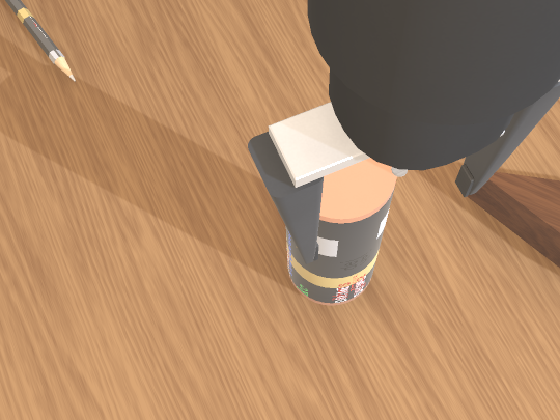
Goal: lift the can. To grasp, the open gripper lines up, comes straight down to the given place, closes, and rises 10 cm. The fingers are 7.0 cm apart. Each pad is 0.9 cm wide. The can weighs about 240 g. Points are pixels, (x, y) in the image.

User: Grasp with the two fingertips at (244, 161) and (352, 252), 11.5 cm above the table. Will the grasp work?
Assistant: No.
